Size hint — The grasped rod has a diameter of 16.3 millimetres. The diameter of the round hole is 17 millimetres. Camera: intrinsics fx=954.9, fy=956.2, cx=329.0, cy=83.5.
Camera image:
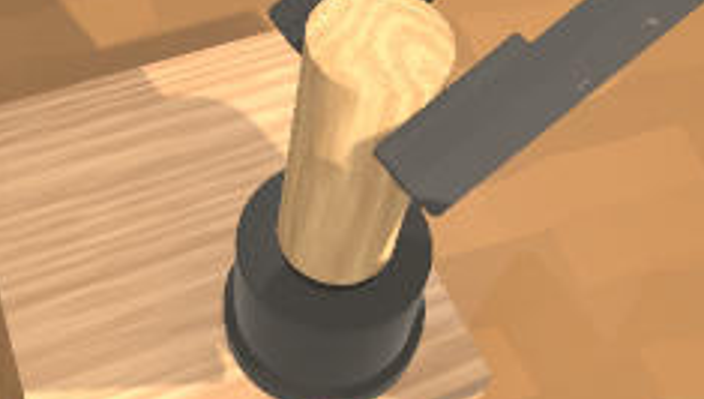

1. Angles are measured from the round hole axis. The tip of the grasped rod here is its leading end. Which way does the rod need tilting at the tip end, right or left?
Right
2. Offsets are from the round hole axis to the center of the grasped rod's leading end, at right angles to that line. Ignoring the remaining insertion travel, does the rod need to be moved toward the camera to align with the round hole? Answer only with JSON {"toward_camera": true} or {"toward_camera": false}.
{"toward_camera": false}
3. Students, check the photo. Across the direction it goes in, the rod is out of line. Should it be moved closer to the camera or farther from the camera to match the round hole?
Farther
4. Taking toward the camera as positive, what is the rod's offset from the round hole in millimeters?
4.5 mm
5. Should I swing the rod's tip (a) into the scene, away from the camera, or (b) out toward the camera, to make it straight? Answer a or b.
a
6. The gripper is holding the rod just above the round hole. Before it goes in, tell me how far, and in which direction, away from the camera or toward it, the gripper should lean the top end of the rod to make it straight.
2 degrees, toward the camera
